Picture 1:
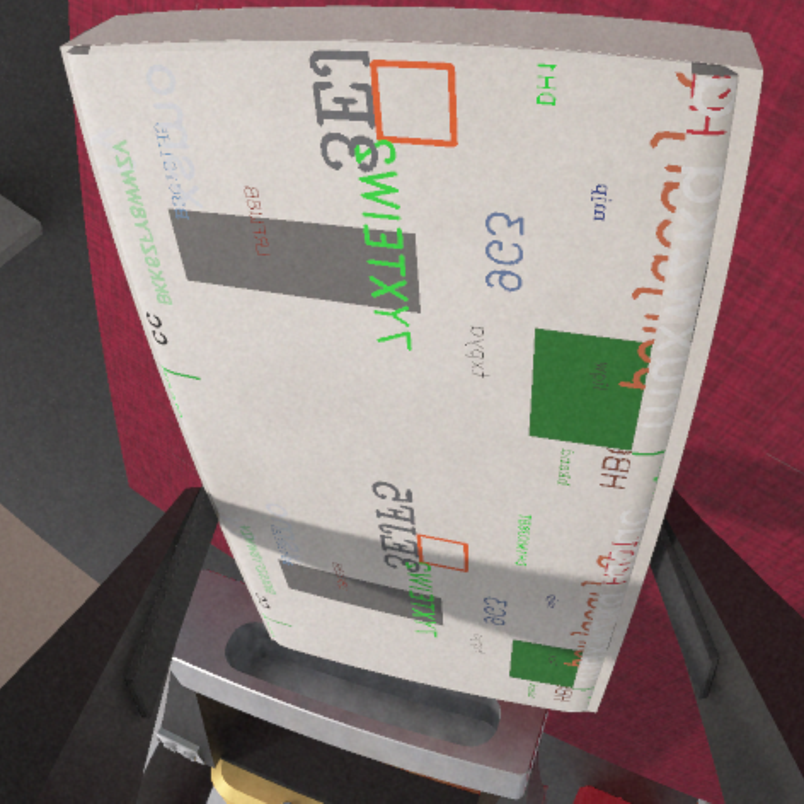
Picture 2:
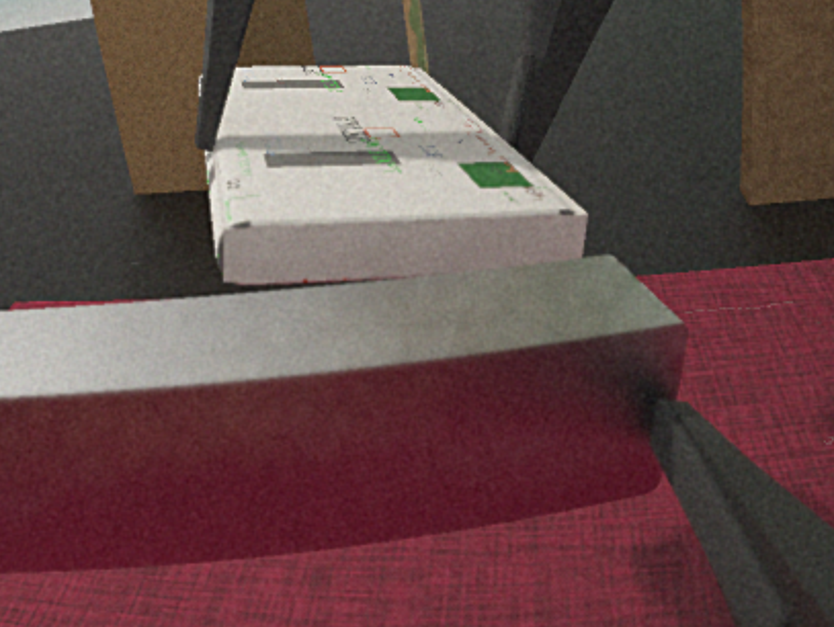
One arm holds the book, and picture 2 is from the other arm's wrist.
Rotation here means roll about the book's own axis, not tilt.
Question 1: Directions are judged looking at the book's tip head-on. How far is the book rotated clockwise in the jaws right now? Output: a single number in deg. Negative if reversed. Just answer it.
-17.1

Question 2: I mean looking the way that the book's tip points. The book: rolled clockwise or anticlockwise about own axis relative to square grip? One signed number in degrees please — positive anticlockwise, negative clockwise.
-17.1
